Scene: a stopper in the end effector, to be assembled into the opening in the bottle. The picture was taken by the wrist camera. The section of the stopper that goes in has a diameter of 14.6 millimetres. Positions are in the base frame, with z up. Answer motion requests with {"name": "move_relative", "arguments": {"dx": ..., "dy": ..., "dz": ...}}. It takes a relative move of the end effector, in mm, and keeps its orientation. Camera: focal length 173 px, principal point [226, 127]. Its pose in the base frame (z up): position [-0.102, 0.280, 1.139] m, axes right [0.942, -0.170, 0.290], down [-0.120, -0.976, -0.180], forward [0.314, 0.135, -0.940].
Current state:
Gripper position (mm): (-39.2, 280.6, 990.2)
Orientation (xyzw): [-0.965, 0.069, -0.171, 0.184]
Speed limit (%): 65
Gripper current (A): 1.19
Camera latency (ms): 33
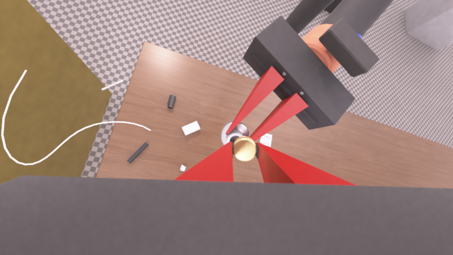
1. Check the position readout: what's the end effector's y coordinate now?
280.6
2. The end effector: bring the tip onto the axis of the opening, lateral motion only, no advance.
{"name": "move_relative", "arguments": {"dx": -7.4, "dy": -4.2, "dz": -4.1}}
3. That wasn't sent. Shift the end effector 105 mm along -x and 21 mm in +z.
{"name": "move_relative", "arguments": {"dx": -105.0, "dy": 0.0, "dz": 21.0}}
